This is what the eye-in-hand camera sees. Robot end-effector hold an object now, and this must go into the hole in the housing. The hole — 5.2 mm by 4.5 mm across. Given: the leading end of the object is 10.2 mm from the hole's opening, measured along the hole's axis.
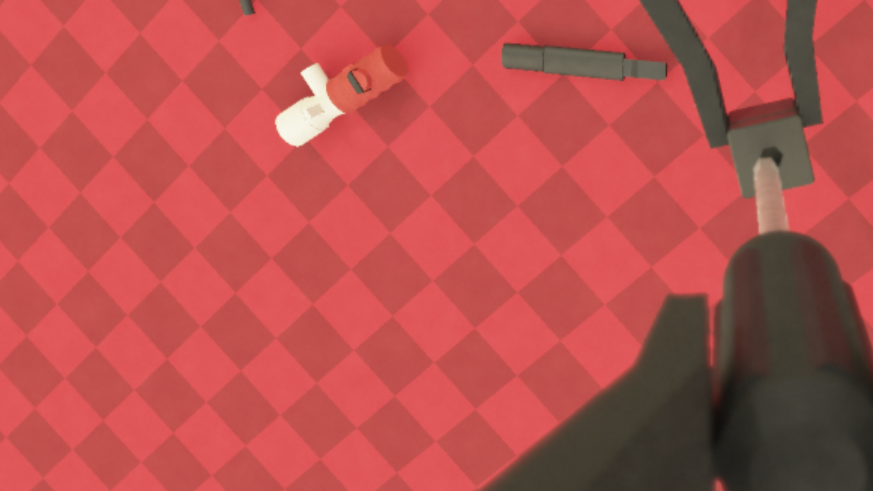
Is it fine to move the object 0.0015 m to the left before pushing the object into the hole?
Not yet. That move goes the wrong way. Turn the object 11 degrees anticlockwise, as seen from its rear end. Shift the object 0.0015 m to the right. Then guide it straight in.
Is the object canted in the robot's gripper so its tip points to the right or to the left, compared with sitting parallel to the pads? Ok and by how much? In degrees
0 degrees
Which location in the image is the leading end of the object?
[765, 167]
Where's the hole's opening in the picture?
[771, 157]
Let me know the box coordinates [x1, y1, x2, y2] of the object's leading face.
[754, 157, 776, 178]
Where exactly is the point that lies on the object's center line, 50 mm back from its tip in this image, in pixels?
[774, 233]
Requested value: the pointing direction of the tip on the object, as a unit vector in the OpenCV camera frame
[0.03, -0.16, 0.99]
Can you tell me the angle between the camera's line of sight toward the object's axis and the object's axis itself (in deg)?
12 degrees
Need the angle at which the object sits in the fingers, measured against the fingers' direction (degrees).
0 degrees
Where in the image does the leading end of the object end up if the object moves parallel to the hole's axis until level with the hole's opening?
[764, 157]
